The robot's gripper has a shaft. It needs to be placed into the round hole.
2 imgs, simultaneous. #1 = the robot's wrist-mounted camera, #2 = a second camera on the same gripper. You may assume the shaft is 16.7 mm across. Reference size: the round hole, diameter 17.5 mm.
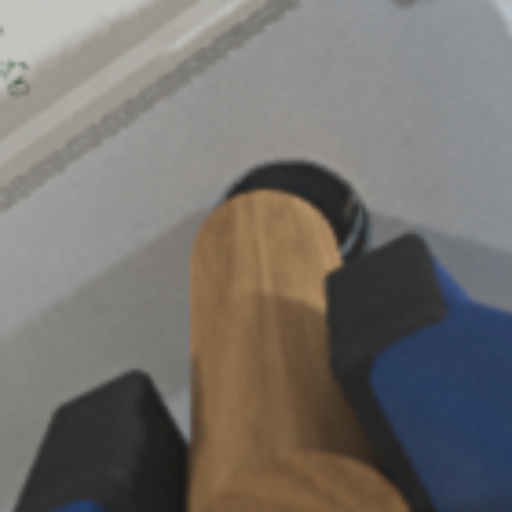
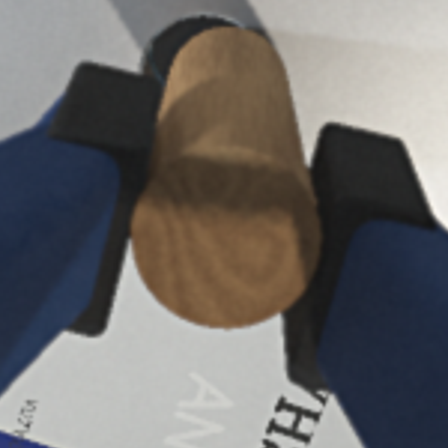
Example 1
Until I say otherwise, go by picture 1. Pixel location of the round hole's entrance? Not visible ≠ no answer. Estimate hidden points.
[290, 238]

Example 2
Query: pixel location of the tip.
[264, 261]

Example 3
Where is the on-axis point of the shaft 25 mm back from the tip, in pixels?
[276, 352]

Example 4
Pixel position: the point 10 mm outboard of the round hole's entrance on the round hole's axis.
[291, 262]

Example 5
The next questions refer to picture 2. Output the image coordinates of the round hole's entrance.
[204, 76]

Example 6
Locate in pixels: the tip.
[228, 85]

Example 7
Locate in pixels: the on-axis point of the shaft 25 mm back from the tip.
[227, 132]

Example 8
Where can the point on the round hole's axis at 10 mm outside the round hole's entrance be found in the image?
[201, 99]

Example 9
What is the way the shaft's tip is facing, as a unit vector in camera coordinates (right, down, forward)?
[0.00, -0.12, 0.99]

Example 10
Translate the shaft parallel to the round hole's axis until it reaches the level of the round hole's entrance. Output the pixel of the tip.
[228, 80]

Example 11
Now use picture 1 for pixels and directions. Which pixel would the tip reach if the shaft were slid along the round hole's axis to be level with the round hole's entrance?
[264, 254]

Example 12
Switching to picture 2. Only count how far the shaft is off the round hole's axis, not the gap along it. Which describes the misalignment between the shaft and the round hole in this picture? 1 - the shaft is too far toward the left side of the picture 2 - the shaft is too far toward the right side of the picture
2

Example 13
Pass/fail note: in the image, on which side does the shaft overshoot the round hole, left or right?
Right

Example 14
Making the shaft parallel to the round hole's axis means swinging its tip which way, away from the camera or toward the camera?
Toward

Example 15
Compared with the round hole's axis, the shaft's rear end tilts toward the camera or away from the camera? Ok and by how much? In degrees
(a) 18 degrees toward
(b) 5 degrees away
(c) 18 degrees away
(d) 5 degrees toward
d

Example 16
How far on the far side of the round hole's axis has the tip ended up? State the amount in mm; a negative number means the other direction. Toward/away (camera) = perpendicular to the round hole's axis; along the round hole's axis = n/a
0.2

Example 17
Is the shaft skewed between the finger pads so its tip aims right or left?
Right
